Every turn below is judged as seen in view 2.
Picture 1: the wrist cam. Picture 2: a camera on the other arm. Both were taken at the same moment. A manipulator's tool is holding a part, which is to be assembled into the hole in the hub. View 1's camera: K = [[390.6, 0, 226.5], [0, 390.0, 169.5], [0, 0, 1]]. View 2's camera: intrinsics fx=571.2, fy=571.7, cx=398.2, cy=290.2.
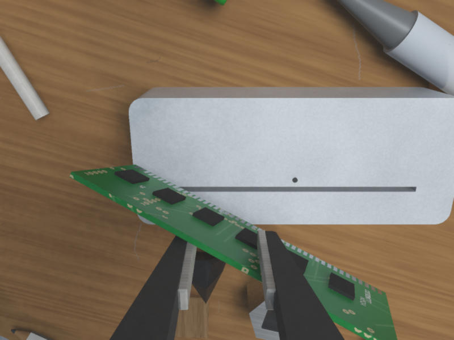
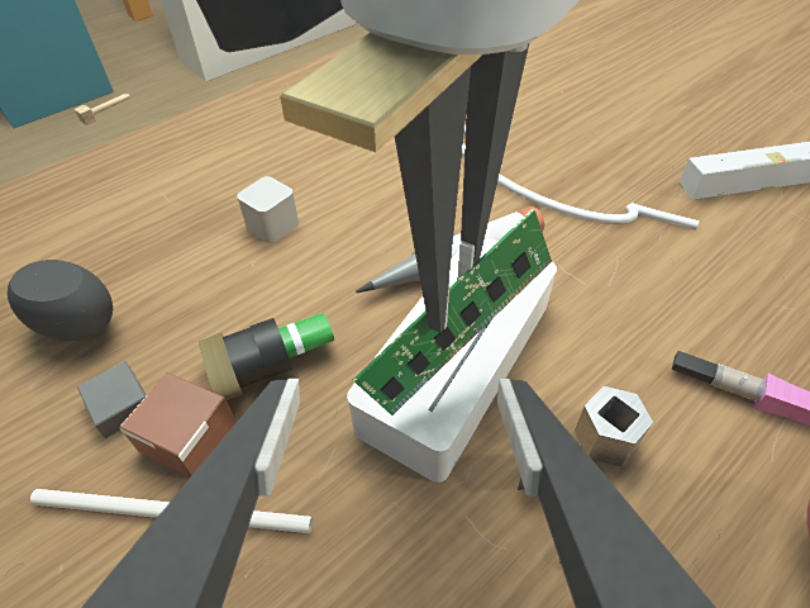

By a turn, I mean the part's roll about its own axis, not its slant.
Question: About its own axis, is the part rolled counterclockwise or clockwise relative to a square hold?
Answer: clockwise

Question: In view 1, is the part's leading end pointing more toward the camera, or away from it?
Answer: away

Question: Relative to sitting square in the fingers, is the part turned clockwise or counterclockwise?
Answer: clockwise
